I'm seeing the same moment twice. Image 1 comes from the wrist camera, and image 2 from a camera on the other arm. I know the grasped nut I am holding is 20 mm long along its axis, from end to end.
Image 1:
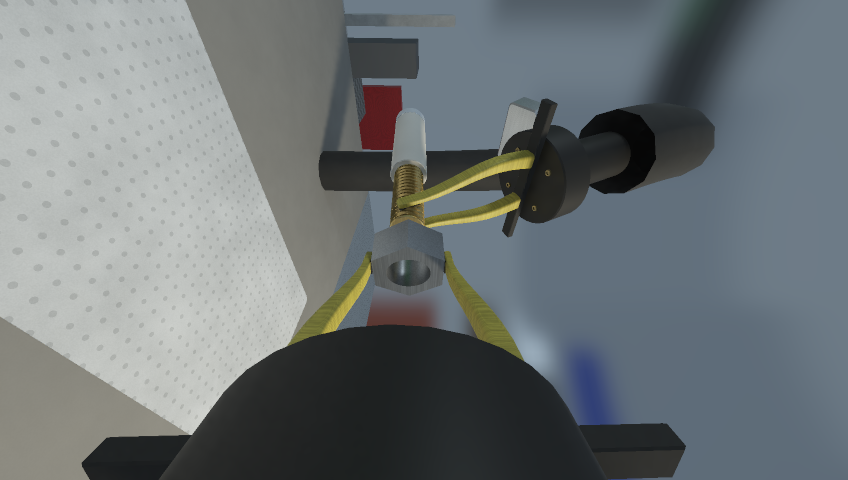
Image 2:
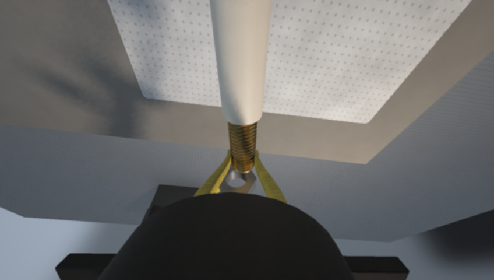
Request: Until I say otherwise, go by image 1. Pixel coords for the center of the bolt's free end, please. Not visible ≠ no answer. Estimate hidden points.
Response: [407, 229]
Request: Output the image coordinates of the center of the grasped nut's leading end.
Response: [409, 246]
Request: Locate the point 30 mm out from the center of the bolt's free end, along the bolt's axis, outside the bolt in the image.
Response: [406, 264]
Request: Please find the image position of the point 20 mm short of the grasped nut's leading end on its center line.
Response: [408, 273]
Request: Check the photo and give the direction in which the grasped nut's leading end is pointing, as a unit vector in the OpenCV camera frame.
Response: [-0.03, -0.72, 0.69]
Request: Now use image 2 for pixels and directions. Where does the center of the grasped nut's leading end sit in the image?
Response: [236, 177]
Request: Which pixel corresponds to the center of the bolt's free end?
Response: [243, 163]
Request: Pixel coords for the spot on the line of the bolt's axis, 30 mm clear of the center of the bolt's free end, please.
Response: [243, 180]
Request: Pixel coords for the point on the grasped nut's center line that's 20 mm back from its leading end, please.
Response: [237, 187]
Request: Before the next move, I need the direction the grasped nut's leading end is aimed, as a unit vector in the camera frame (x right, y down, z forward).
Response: [0.01, -0.72, -0.69]
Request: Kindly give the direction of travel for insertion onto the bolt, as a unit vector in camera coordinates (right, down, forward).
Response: [0.01, -0.72, -0.69]
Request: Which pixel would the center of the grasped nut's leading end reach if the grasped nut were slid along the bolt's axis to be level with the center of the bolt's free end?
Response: [235, 165]
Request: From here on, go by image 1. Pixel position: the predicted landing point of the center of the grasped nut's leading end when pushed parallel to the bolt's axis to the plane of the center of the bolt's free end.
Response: [409, 221]
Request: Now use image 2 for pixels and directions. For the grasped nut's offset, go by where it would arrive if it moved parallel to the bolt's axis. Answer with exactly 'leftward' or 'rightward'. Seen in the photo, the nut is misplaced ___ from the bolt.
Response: leftward
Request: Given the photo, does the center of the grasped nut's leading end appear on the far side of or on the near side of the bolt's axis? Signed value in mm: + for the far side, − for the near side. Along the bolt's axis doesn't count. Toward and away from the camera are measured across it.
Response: -1
